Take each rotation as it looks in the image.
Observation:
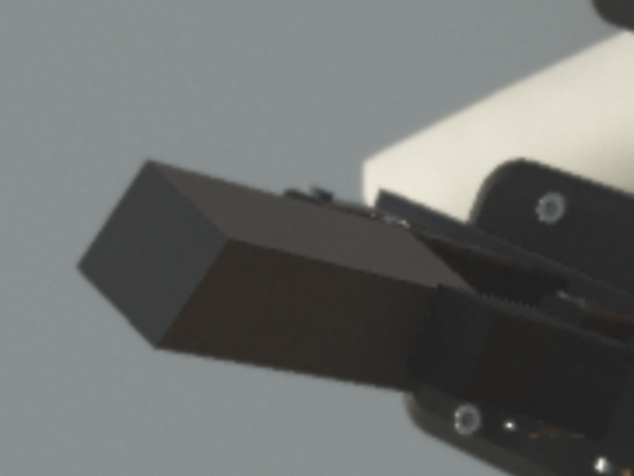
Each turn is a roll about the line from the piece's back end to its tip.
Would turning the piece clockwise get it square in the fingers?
No
